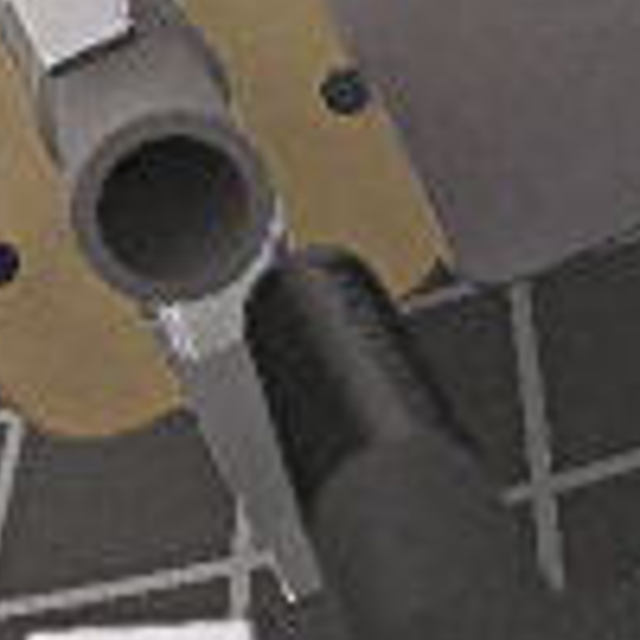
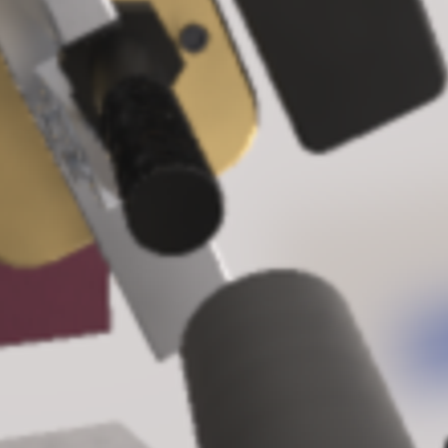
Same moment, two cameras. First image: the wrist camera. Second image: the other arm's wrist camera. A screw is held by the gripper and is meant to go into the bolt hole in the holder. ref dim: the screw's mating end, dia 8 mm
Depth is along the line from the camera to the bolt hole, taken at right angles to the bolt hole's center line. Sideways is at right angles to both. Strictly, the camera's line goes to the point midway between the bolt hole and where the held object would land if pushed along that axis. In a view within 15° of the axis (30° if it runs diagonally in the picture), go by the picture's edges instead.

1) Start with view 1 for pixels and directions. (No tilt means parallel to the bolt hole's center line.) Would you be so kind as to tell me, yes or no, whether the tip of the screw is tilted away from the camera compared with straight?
No
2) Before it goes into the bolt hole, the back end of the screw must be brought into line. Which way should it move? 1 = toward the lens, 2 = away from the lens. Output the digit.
1
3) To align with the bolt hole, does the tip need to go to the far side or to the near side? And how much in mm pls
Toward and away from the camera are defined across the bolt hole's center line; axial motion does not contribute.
near side, 5.2 mm
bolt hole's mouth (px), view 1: (173, 209)
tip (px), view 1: (313, 312)
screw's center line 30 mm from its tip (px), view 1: (449, 625)
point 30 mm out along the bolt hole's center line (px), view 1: (251, 411)
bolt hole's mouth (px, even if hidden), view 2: (267, 343)
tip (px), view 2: (176, 213)
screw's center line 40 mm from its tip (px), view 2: (120, 59)
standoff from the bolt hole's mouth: 11.0 mm
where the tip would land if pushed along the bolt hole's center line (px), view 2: (195, 291)
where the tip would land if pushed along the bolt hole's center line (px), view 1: (278, 250)
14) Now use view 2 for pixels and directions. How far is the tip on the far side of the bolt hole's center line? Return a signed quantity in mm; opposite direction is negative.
-5.9
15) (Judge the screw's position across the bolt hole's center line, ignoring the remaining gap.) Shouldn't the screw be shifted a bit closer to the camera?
No
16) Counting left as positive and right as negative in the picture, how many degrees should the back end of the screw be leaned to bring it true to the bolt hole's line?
-3°
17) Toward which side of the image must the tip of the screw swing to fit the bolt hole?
Left
